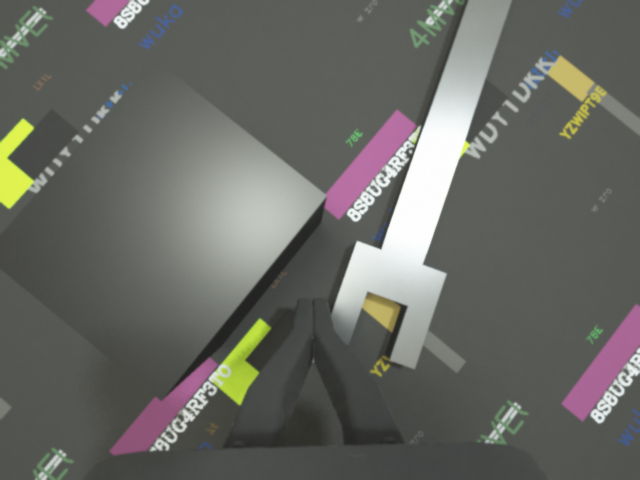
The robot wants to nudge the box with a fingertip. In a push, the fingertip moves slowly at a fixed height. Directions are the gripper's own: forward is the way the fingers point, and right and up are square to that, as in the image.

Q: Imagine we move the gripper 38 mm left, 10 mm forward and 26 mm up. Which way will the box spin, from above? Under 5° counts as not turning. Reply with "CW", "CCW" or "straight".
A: straight

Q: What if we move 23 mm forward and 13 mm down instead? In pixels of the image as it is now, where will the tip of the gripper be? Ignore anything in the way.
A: [312, 315]
